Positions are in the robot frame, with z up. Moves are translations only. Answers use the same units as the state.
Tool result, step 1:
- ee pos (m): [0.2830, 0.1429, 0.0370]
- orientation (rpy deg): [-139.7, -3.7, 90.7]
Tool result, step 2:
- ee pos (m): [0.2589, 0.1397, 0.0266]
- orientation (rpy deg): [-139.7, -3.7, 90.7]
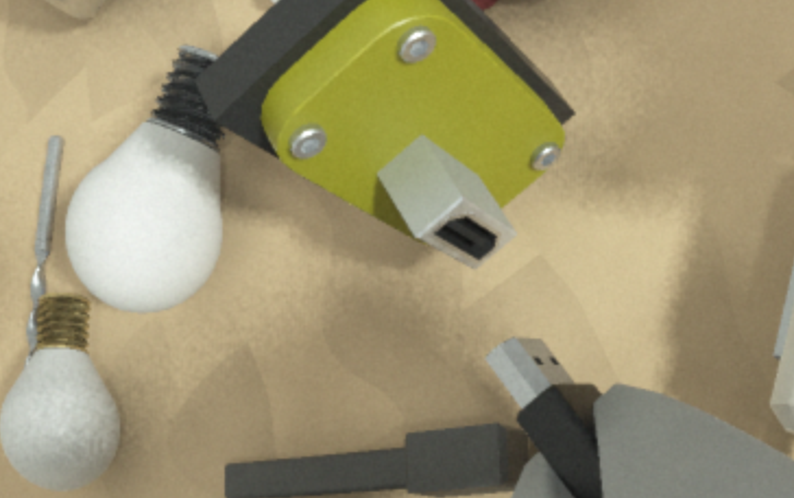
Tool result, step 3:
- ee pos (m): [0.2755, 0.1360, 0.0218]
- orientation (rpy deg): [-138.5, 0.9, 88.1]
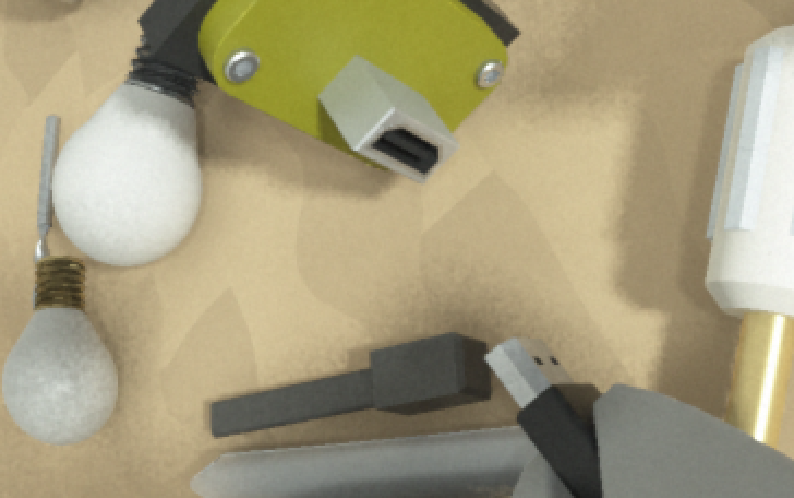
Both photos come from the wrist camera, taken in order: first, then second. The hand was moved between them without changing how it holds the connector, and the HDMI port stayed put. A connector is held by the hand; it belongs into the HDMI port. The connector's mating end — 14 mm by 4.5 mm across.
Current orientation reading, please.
[-138.5, 0.9, 88.1]

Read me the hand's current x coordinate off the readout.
0.2755

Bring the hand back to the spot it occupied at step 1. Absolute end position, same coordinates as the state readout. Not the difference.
[0.2830, 0.1429, 0.0370]

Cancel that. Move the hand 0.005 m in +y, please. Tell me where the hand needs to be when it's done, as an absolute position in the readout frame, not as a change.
[0.2755, 0.1410, 0.0218]
